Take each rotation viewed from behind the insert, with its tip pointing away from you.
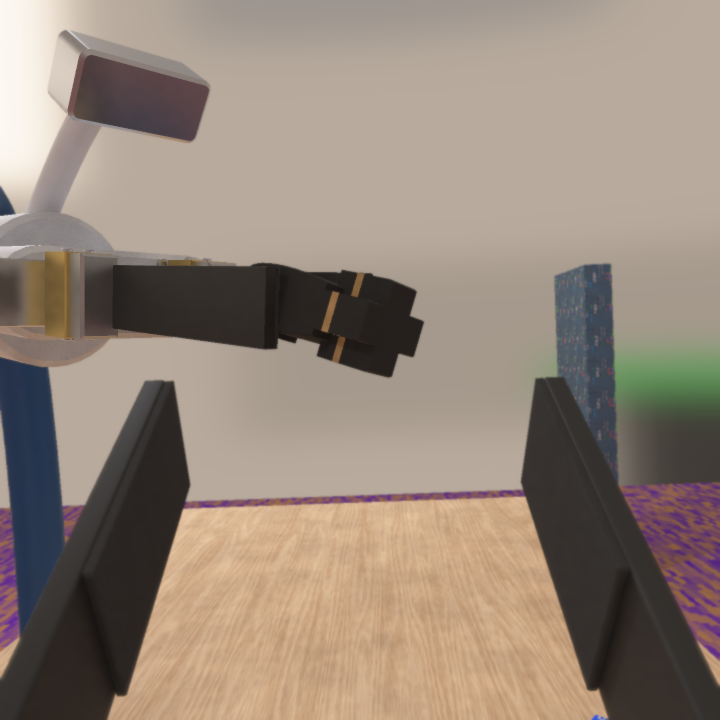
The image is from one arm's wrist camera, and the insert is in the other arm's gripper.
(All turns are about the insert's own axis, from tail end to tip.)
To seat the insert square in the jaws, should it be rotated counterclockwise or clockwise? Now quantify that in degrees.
Clockwise, 13°
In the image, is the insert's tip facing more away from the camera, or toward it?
Toward
